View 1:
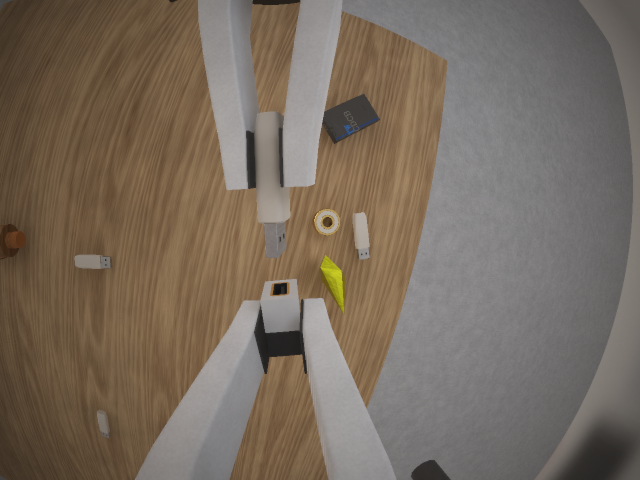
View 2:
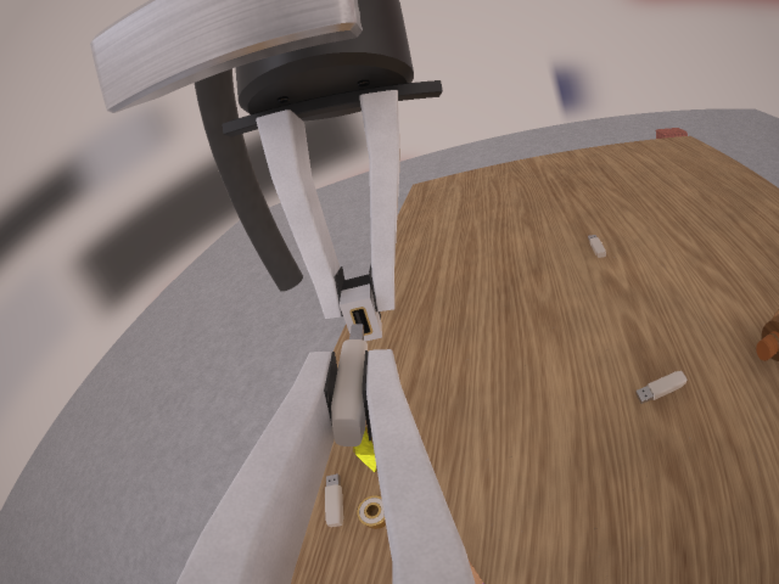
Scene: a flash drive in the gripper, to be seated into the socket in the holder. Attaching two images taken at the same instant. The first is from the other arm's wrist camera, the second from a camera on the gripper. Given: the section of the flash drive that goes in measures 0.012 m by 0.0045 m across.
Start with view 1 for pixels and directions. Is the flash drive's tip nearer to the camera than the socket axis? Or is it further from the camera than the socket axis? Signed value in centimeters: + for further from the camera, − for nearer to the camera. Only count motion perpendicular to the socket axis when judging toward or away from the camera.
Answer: -0.24
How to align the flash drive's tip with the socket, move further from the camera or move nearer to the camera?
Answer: Further
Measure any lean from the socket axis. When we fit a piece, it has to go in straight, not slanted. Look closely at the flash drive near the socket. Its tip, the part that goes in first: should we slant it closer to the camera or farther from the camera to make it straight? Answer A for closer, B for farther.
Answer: A
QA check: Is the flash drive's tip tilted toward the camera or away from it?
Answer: The tip is tilted 3.1° away from the camera.
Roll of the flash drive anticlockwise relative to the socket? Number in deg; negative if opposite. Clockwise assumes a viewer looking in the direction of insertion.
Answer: -13.3
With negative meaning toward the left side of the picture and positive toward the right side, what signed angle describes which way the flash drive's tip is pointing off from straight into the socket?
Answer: -2.0°
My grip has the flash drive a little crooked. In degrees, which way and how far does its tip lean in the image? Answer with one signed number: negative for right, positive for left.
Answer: 2.0°
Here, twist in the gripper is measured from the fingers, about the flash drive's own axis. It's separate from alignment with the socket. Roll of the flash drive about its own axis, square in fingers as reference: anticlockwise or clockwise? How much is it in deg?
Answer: Clockwise, 2.7°
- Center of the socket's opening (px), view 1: [280, 288]
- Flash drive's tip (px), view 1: [276, 253]
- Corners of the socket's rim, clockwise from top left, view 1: [274, 283], [286, 282], [286, 294], [272, 295]
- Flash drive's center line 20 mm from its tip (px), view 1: [273, 197]
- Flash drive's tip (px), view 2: [358, 337]
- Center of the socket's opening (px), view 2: [361, 321]
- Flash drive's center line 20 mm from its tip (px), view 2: [354, 369]
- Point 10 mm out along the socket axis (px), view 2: [361, 335]
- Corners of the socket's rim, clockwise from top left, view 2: [351, 311], [363, 308], [371, 332], [359, 334]
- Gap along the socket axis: 1.45 cm
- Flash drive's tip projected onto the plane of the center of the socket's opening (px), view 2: [358, 317]
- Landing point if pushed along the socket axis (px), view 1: [281, 290]
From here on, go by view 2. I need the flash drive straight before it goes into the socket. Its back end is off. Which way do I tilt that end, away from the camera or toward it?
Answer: Away from the camera.
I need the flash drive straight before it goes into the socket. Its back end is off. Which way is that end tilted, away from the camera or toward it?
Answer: Toward the camera.
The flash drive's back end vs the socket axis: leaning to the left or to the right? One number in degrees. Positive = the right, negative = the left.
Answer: -2.9
